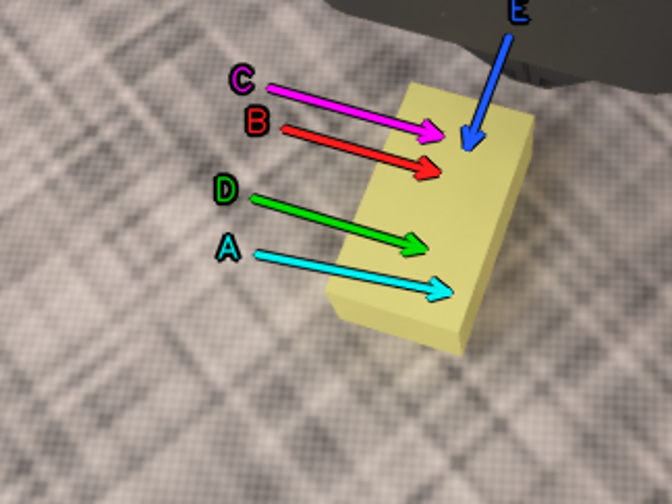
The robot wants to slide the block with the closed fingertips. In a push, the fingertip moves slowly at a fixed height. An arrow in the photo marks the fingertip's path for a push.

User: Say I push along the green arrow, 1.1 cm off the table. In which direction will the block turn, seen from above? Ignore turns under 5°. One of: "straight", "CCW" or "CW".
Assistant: CCW
